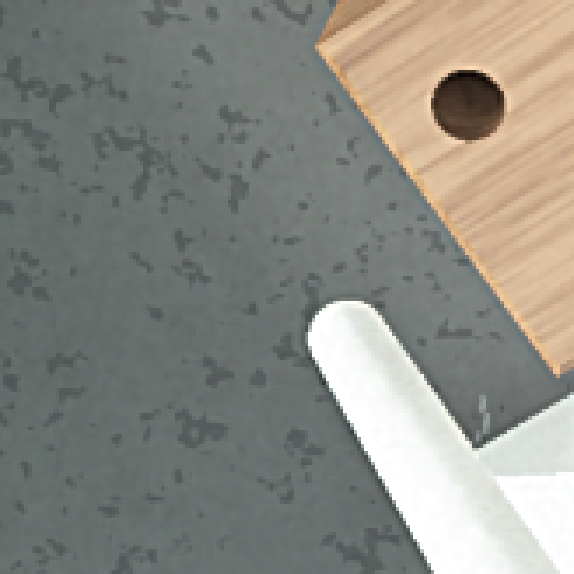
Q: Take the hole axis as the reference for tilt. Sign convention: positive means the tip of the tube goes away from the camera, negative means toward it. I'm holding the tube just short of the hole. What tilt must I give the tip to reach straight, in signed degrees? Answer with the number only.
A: -14
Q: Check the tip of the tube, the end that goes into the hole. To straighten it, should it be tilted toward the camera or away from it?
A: Toward the camera
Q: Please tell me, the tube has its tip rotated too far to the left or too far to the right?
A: Too far to the left.
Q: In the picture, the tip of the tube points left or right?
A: left
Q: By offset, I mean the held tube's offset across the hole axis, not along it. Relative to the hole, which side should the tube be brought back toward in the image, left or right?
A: Right
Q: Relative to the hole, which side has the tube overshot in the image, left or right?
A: Left
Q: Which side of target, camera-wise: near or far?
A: Far.
